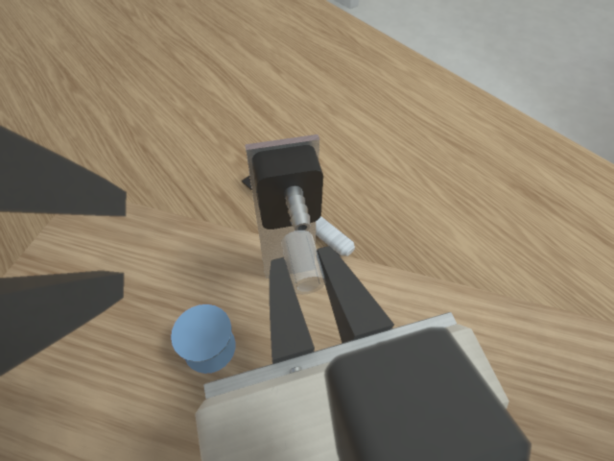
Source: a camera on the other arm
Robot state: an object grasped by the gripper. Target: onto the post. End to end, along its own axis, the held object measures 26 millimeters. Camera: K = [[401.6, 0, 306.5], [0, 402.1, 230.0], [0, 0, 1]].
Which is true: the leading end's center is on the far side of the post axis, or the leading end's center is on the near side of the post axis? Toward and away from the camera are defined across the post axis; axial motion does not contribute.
Far side
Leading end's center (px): [296, 239]
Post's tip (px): [302, 227]
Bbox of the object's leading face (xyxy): [281, 229, 312, 249]
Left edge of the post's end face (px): [294, 229]
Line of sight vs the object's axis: 56°
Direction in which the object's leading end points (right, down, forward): [-0.22, -0.79, 0.58]
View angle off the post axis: 54°
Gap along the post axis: 4.4 mm
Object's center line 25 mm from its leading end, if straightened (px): [307, 283]
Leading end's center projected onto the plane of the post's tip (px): [295, 232]
